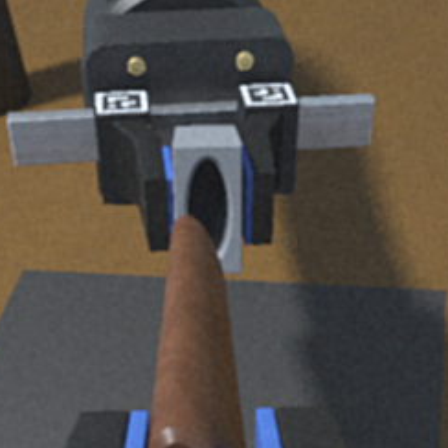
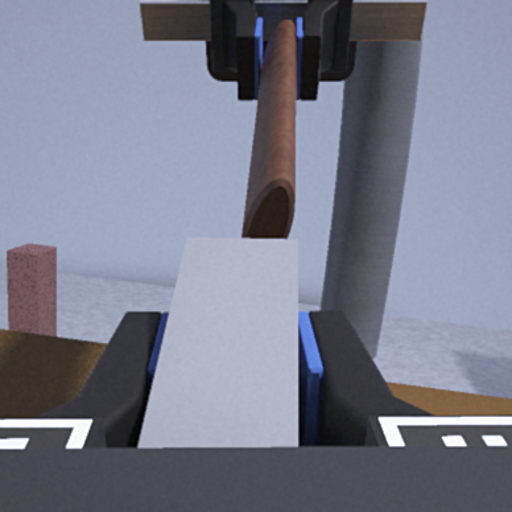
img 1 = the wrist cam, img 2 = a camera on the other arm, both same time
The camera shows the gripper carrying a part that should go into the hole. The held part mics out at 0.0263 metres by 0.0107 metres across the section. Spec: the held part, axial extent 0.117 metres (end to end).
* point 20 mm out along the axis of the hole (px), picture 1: [209, 227]
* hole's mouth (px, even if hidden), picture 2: [244, 316]
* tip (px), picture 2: [266, 231]
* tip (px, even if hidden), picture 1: [199, 270]
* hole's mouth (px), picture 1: [208, 212]
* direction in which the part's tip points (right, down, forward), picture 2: [-0.07, 0.69, -0.72]
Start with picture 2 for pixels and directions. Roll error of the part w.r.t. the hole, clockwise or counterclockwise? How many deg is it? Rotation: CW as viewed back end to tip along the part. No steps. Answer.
counterclockwise, 16°
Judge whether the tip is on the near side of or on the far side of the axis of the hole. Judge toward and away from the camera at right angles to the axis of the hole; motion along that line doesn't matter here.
far side
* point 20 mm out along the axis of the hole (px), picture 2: [250, 253]
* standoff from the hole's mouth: 37.5 mm
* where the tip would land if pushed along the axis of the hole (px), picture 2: [259, 341]
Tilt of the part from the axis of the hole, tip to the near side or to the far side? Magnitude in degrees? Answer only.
0°
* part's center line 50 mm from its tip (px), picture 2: [273, 136]
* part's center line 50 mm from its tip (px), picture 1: [200, 340]
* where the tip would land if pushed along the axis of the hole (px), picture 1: [198, 235]
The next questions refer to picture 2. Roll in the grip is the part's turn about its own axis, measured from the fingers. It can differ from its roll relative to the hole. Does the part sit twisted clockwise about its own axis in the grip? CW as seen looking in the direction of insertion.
no
